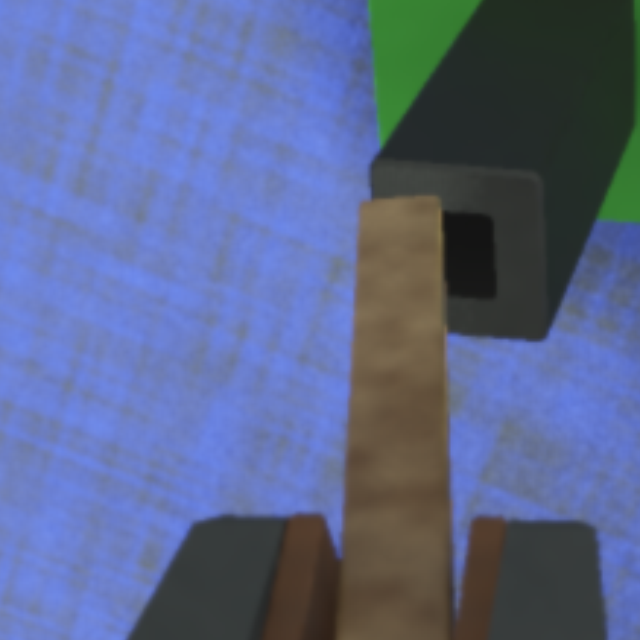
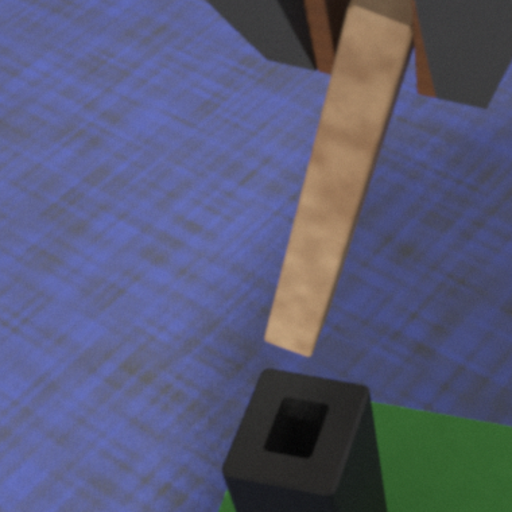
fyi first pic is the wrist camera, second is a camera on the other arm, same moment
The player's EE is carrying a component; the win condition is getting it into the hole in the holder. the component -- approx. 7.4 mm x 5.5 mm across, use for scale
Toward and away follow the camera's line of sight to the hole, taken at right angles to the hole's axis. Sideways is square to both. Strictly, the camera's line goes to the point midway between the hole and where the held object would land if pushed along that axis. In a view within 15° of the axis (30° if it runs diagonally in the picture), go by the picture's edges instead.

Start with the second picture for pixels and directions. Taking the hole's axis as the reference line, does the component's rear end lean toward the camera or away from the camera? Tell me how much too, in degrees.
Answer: 7° toward
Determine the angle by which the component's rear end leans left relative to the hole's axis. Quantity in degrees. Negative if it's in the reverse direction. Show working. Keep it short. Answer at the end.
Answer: Tip at [296, 326]
30 mm back along its center line: [351, 135]
If it were straight, that would be at [251, 116]
The difference has a component of 92.9 px right
At about 11.1 px/mm, that's 92.9 / 11.1 = 8.4 mm
Its rear end leans asin(8.4 / 30) = 16° that way, so its tip points left
Answer: -16
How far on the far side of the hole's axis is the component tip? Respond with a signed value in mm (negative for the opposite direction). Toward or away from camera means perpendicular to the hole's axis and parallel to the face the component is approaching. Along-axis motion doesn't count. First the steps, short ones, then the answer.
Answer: The second picture: tip at [296, 326], hole at [296, 427]
The first picture: tip at [402, 241], hole at [458, 255]
Let g be the gap along the axis, d the offset away from the second picture's camera, and s the offset to the right in the second picture
s ≈ 2.5 mm
In the second picture it looks 10.8 mm out along the axis: 0.58 g + 0.81 d - 0.01 s = 10.8
In the first picture it looks 0.9 mm out along the axis: 0.59 g - 0.47 d - 0.66 s = 0.9
Solving: g = 9.5 mm, d = 6.5 mm
Answer: 6.5
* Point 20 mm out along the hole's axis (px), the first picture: [373, 415]
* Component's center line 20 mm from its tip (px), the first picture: [401, 409]
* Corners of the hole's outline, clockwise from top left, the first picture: [418, 208], [493, 214], [497, 300], [425, 294]
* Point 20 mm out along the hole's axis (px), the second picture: [269, 314]
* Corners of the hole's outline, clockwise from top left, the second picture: [283, 396], [330, 404], [310, 459], [261, 450]
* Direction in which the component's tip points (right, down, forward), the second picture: [-0.26, 0.55, 0.80]
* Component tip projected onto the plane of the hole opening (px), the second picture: [307, 377]
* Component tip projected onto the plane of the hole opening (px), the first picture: [442, 174]
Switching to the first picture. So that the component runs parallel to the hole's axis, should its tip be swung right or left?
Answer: Right
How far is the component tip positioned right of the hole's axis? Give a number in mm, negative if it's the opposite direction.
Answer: -4.0
